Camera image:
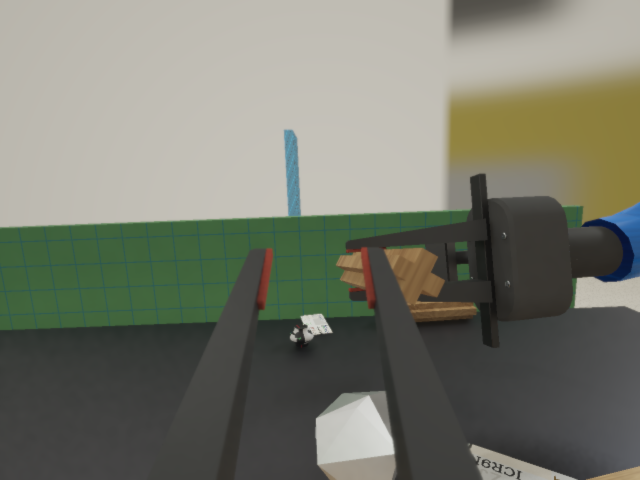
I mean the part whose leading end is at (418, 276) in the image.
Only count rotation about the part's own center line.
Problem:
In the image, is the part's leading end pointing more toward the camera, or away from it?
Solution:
Toward
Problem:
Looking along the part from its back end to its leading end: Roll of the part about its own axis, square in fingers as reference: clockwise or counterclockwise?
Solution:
Counterclockwise
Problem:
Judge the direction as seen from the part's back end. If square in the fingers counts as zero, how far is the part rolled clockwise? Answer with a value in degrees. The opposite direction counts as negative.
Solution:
-32
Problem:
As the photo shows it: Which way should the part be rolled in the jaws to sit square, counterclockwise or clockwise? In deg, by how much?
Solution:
Counterclockwise, 32 degrees
